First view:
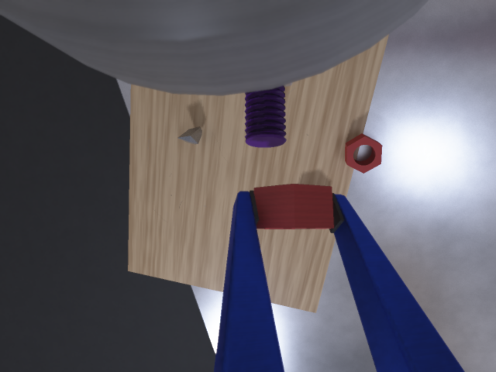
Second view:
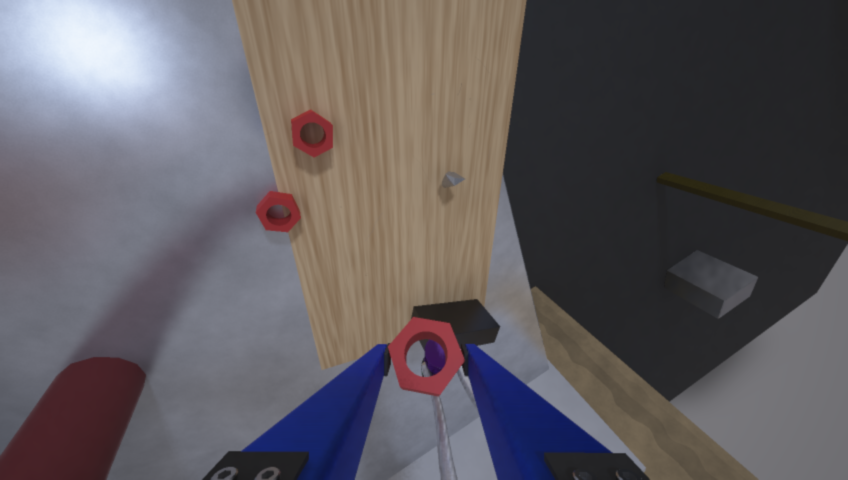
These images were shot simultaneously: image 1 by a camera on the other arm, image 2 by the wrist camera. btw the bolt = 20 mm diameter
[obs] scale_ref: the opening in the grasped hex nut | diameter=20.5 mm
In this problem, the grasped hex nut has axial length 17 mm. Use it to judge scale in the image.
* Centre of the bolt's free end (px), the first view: [265, 142]
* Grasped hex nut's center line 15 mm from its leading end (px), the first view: [292, 224]
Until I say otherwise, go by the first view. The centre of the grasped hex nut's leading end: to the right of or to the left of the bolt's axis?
Right
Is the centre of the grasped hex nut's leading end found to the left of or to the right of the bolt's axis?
Right
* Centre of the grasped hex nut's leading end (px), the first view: [291, 189]
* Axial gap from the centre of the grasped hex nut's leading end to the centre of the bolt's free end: 23.3 mm
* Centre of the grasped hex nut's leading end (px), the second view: [425, 359]
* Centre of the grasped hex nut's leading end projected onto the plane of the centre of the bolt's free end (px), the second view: [425, 365]
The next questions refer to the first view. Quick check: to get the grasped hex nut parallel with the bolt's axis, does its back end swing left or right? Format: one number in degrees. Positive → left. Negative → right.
0
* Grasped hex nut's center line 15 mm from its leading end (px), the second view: [425, 354]
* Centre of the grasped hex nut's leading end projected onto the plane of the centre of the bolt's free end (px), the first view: [290, 139]
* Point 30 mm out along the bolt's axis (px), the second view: [443, 339]
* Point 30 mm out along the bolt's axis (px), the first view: [266, 206]
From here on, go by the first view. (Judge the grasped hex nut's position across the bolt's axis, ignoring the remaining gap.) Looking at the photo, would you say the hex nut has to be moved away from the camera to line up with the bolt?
Yes
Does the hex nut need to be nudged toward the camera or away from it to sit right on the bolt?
Away from it
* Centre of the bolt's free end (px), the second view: [440, 350]
